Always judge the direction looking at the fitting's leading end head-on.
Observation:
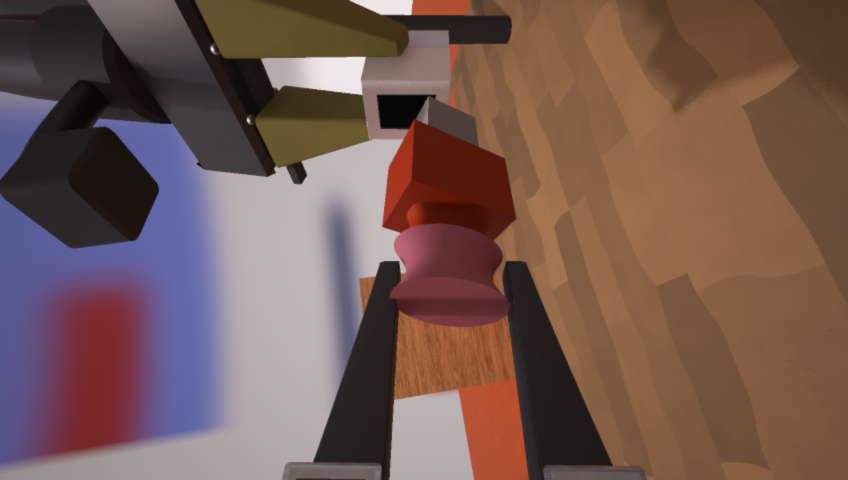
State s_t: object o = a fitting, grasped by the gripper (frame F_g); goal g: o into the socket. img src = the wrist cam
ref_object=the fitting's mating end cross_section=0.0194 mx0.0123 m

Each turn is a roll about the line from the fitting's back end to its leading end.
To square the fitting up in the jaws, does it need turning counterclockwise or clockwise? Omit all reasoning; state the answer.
clockwise
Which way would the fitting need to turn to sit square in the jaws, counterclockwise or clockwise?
clockwise
